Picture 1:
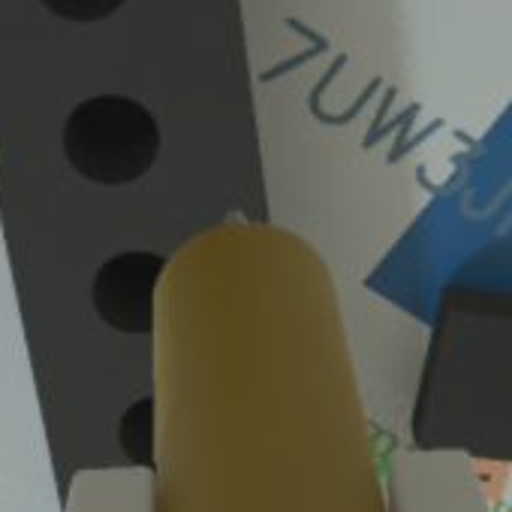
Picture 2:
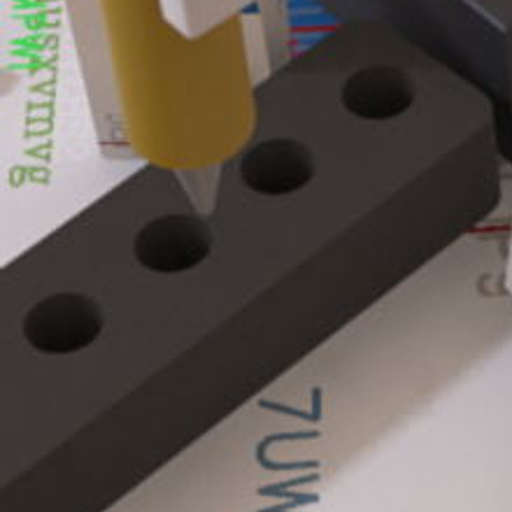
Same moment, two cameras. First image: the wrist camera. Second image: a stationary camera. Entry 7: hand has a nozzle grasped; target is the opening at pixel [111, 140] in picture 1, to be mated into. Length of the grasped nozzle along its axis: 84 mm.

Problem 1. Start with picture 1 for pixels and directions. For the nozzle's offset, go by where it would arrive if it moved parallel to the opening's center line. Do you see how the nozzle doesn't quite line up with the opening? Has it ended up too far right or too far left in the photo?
It's ended up too far right.
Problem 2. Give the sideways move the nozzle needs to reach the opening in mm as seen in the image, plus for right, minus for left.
-16.7 mm
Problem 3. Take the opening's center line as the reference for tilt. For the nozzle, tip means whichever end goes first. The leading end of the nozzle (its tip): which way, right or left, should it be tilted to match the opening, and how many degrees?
Right, 2°
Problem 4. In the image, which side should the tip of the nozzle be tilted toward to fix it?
Right
